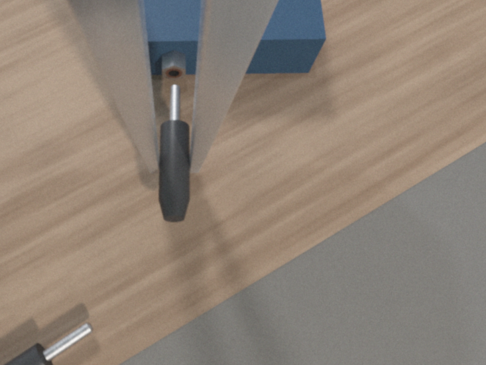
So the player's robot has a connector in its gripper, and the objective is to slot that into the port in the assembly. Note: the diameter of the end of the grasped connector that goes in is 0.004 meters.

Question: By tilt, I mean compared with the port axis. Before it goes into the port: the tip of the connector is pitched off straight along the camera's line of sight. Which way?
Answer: Away from the lens

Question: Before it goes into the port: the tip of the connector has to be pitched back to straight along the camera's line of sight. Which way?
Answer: Toward the lens

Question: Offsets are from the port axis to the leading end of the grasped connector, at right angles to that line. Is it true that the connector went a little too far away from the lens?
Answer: No

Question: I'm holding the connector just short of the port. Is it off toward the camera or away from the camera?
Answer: It's off toward the camera.
